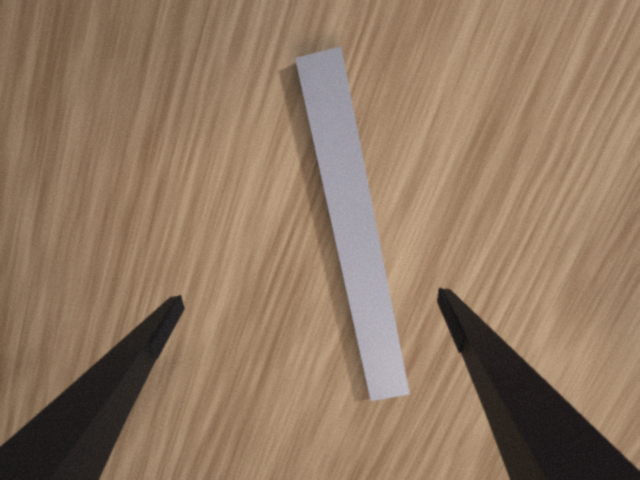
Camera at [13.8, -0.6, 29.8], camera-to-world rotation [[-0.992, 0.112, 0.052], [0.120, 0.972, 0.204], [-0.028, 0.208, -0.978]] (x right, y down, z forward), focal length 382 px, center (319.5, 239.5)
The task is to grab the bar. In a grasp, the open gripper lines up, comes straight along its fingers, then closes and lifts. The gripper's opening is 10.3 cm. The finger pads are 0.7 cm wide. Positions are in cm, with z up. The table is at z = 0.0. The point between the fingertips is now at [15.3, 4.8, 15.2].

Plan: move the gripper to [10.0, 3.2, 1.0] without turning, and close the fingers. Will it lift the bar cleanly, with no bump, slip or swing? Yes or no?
Yes

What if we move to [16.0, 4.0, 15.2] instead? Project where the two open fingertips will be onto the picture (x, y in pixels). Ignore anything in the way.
[162, 284] and [418, 276]

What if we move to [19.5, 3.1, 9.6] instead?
[141, 243] and [328, 237]

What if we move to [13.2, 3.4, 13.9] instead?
[236, 256] and [477, 248]

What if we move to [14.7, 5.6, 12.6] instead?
[218, 296] and [435, 290]

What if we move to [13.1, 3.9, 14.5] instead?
[236, 270] and [485, 262]

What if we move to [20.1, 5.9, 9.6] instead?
[141, 293] and [323, 288]

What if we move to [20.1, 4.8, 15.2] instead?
[70, 313] and [317, 307]
